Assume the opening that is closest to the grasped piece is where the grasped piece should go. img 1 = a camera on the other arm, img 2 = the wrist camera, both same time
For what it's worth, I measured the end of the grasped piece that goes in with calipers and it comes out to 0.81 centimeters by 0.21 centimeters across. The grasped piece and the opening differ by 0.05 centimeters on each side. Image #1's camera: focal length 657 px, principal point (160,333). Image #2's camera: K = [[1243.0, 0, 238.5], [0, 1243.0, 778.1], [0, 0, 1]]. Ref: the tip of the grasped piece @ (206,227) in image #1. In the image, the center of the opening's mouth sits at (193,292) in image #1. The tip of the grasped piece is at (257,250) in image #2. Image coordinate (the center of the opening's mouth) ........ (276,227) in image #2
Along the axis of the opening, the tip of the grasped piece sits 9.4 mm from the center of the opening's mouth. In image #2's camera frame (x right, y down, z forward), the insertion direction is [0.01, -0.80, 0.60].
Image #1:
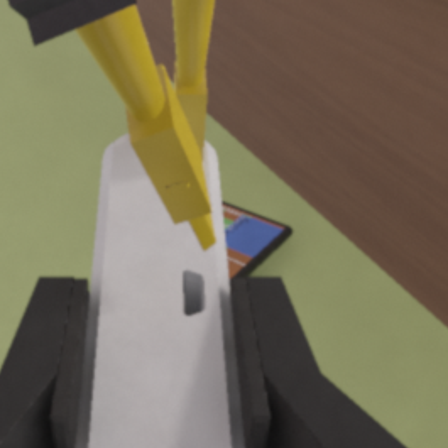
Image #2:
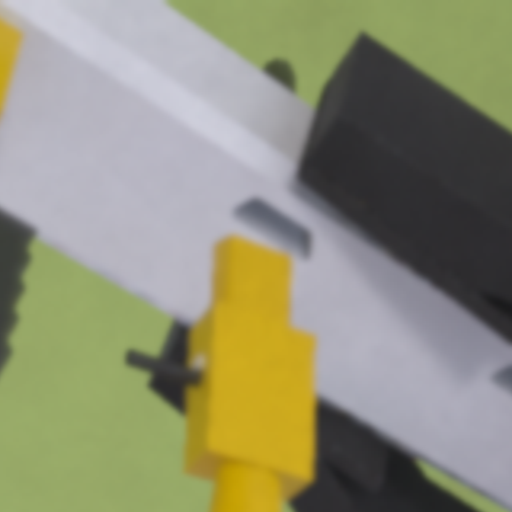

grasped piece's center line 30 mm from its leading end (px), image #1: (120,48)
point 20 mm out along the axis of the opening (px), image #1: (200,176)
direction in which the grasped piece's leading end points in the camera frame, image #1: [0.34, 0.45, 0.82]
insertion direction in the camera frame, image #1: [0.00, 0.65, 0.76]
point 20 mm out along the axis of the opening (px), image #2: (277,347)
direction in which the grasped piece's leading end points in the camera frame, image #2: [0.04, -0.97, 0.24]
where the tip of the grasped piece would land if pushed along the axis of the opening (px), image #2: (257,197)
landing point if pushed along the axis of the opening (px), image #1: (203,276)
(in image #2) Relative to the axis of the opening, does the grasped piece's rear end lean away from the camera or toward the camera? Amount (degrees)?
away, 23 degrees
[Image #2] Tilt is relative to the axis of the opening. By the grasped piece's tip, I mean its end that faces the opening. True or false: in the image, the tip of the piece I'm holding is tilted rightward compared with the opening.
True
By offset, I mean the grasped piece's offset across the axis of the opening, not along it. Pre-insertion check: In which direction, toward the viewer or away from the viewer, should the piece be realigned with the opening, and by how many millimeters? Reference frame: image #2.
Away from the viewer, 3 mm
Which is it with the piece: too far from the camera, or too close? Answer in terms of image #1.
Too far from the camera, 3 mm.
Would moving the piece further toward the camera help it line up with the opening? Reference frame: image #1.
Yes
